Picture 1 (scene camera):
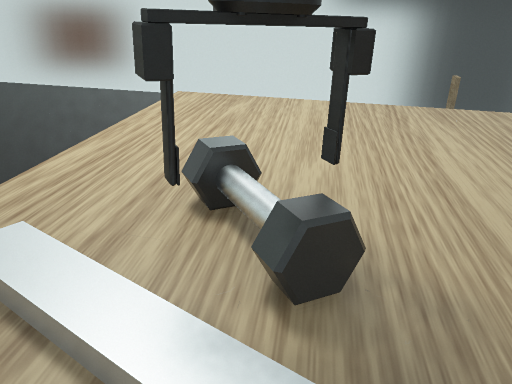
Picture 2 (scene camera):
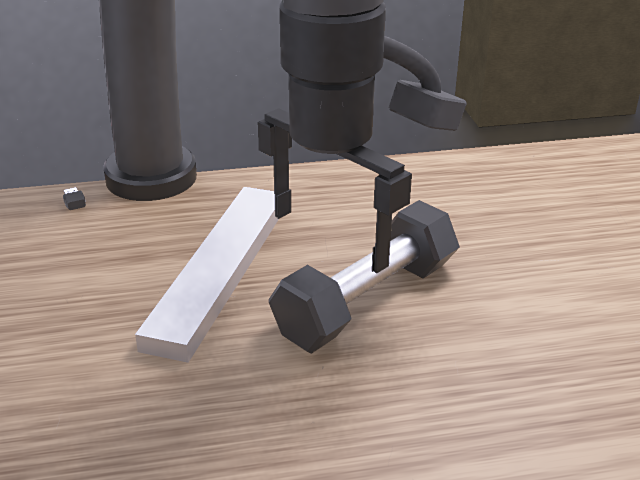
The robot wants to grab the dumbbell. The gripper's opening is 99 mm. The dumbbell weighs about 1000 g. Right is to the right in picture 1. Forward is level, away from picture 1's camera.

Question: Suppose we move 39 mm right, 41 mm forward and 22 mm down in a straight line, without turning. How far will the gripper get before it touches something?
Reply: All the way
